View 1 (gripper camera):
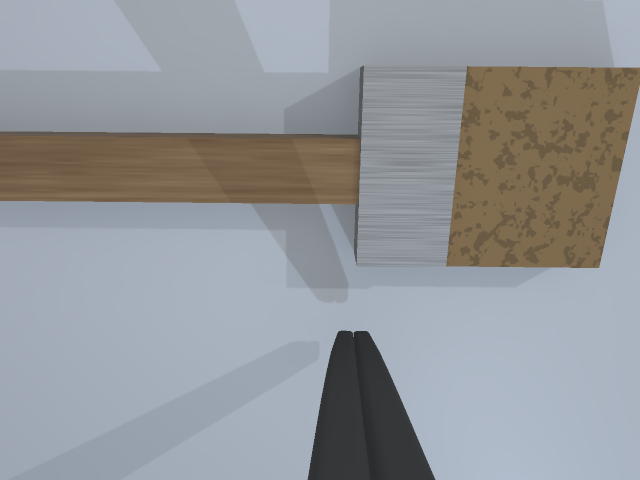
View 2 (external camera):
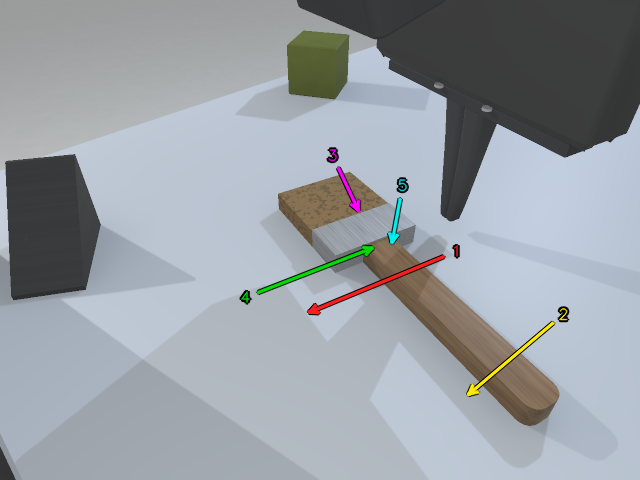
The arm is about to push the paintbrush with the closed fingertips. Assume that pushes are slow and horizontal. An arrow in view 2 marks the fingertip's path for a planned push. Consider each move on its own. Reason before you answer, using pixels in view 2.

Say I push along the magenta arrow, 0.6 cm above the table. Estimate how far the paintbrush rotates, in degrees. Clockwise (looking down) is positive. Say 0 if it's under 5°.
Center of mass: (376, 249)
Path: (338, 168) to (358, 210)
The line of the push goes through the center of mass.
That leaves almost no lever to turn it.
Answer: 0

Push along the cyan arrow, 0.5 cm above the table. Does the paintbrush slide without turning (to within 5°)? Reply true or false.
Center of mass: (376, 249)
Path: (400, 199) to (392, 242)
Looking along the push, its line passes 0.8 cm left of the center of mass.
The fingertip meets that side 47° from head-on, so it slides along it, and the force ends up near the center of mass.
Answer: true
